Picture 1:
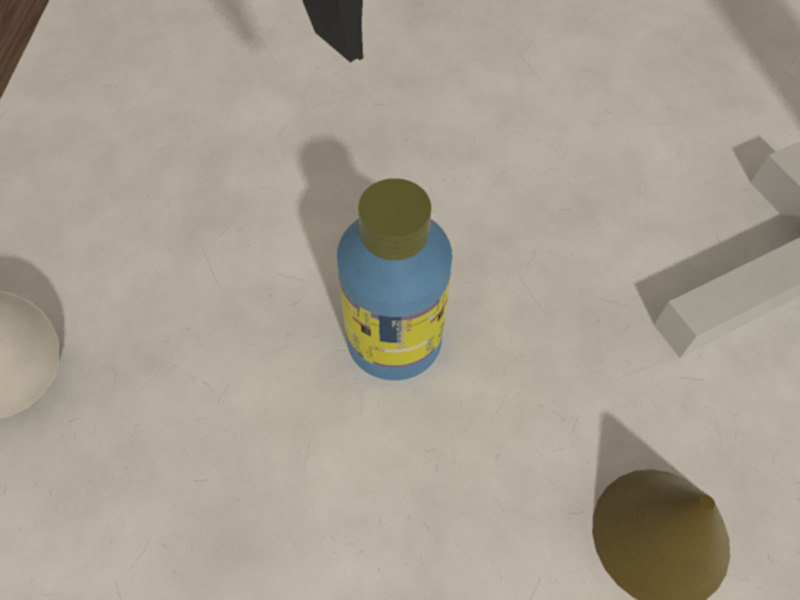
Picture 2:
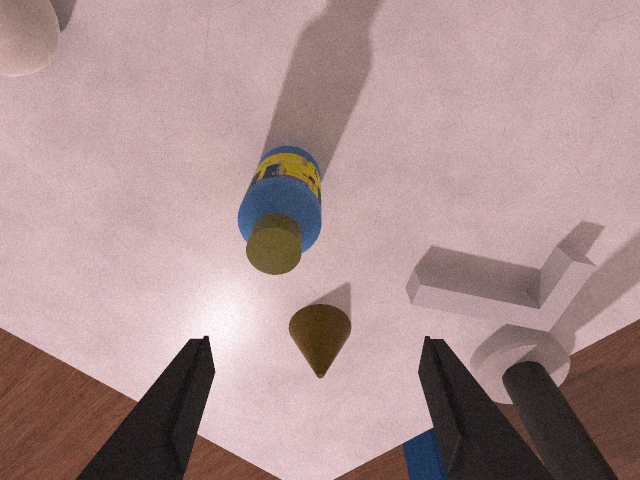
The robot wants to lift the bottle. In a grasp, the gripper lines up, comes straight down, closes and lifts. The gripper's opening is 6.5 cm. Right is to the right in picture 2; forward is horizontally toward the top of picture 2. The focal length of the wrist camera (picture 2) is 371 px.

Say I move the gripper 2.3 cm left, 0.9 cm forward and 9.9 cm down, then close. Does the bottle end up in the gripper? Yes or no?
No

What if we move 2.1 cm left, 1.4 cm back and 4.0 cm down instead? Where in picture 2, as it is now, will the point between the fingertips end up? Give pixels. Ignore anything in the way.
[268, 306]

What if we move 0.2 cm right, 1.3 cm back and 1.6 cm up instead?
[323, 428]

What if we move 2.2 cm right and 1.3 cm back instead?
[383, 381]

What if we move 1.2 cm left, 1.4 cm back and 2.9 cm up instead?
[270, 476]

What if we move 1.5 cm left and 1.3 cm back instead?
[272, 383]

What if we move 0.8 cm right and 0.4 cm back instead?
[341, 363]

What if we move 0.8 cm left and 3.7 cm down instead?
[297, 283]

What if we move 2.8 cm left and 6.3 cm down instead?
[255, 250]
